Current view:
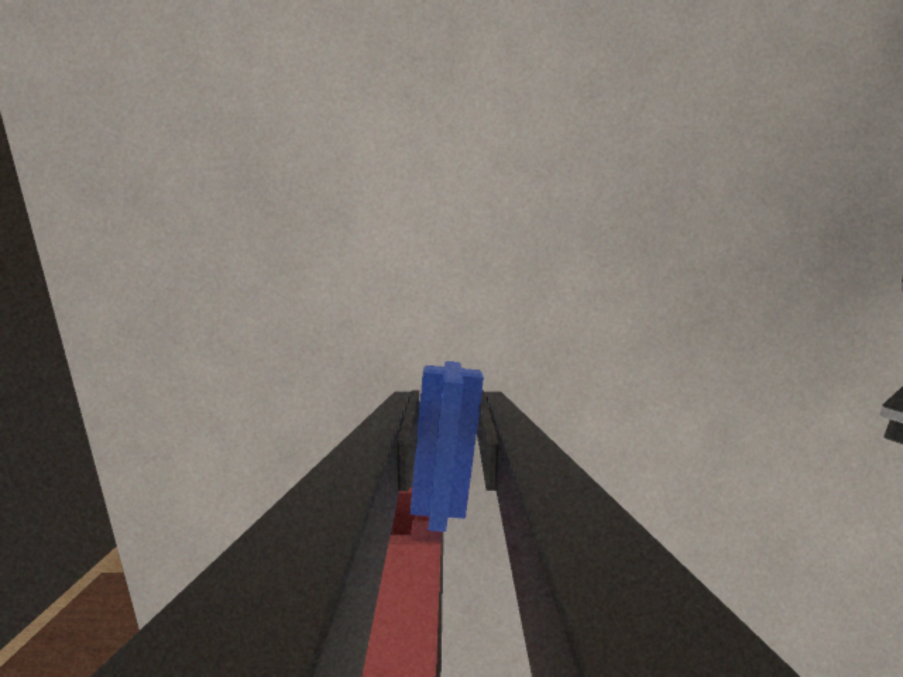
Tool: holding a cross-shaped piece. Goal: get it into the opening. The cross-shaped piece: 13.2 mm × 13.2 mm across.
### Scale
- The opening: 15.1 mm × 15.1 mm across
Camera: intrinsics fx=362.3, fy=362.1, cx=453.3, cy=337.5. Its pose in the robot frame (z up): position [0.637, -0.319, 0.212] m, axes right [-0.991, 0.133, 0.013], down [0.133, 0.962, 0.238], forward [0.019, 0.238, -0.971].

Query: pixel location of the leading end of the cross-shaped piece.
[437, 512]
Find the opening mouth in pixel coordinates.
[402, 511]
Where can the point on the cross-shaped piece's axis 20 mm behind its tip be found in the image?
[446, 438]
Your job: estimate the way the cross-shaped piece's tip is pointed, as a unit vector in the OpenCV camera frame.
[-0.10, 0.97, 0.23]
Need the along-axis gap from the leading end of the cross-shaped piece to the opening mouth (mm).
2.5
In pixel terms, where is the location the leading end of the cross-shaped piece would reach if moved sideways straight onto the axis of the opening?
[402, 503]
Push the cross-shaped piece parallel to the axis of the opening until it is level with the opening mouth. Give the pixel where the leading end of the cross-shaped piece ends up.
[437, 521]
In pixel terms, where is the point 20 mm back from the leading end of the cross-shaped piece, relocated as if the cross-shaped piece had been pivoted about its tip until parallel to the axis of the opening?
[440, 438]
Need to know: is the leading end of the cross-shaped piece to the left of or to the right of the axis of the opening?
Right
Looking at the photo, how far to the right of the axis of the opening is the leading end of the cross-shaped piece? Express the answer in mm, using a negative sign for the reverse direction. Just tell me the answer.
8.9
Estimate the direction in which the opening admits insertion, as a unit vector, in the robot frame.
[0.17, 0.98, 0.00]
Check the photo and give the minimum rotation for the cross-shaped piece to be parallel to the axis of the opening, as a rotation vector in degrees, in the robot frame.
[0, 0, 4]
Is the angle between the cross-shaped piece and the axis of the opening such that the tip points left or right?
Left
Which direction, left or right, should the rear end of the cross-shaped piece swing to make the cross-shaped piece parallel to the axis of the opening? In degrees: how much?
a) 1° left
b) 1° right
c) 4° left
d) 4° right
c
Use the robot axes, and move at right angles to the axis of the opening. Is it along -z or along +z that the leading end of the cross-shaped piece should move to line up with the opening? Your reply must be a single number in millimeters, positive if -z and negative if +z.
3.1
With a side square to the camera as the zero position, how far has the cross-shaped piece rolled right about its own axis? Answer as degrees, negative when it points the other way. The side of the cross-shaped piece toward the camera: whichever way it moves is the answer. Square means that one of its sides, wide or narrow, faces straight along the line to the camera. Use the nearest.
3
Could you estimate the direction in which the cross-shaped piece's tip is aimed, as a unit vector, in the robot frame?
[0.23, 0.97, 0.00]
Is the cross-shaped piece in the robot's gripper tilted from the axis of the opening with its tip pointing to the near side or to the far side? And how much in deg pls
0°
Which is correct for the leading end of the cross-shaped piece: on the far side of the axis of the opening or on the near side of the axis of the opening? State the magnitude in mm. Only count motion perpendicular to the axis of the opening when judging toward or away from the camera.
3.7 mm to the near side
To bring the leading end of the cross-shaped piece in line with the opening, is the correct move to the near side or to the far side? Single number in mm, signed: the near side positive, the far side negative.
-3.7
